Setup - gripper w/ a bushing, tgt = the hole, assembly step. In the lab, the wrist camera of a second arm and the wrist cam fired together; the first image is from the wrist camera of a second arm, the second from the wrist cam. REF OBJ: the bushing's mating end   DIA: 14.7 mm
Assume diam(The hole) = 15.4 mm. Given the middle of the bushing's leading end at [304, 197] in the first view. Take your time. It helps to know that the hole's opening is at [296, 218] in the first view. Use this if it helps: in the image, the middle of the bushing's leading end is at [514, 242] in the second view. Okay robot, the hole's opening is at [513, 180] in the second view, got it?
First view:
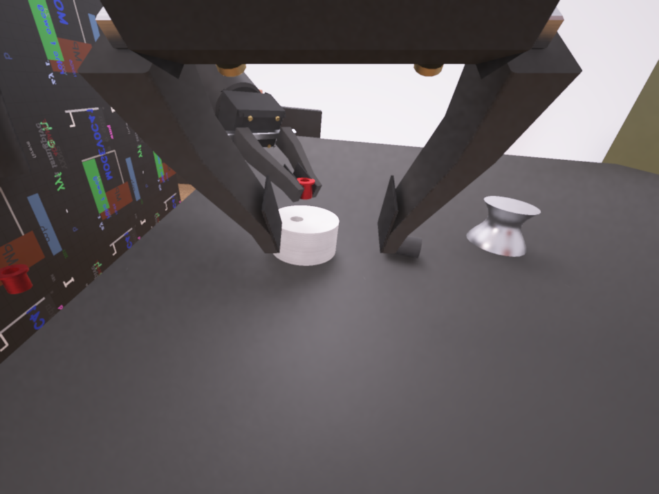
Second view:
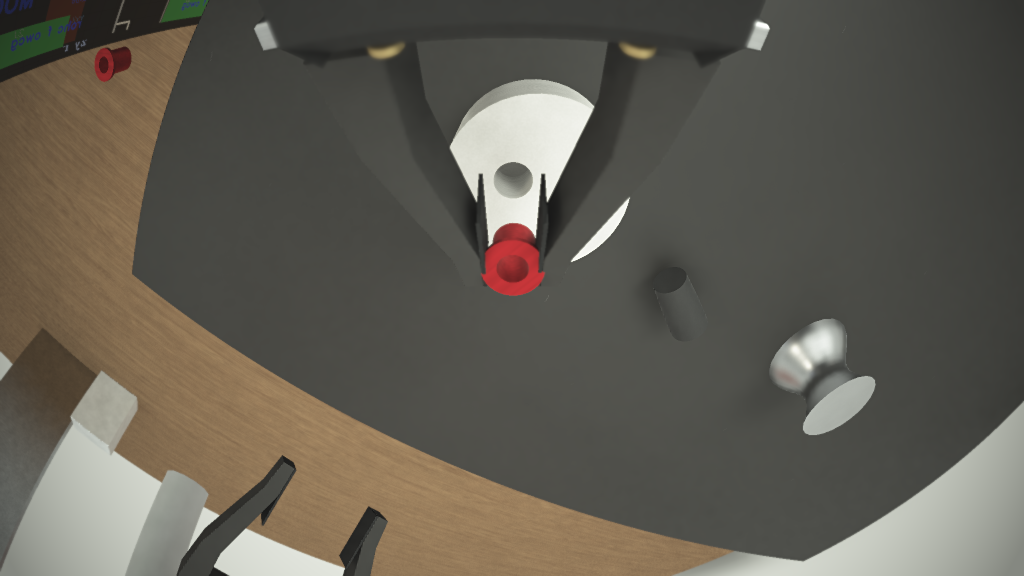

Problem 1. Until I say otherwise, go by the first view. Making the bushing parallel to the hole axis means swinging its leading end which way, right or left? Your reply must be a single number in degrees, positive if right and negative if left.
-3
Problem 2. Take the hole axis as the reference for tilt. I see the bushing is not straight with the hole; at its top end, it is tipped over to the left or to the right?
It is tipped to the left.
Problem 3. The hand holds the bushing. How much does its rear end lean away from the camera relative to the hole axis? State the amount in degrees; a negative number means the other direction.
0
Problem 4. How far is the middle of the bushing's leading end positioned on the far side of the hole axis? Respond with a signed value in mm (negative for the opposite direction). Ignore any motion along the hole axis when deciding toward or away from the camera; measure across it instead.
-8.3
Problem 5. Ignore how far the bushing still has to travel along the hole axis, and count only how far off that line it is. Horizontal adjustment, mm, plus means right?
-7.5 mm
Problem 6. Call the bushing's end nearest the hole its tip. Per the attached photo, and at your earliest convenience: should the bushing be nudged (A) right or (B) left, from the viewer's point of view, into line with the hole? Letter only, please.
B
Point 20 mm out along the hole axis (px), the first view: [297, 201]
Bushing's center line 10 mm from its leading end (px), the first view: [304, 187]
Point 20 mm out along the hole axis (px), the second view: [513, 201]
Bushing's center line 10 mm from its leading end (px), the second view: [513, 256]
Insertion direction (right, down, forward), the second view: [0.00, -0.58, 0.81]
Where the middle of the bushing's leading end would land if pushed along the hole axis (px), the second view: [513, 206]
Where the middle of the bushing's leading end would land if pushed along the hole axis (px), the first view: [303, 222]
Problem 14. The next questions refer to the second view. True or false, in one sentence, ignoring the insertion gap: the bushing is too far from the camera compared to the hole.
True, it is too far from the camera.
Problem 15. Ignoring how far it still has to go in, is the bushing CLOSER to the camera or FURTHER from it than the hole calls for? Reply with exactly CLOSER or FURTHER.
FURTHER
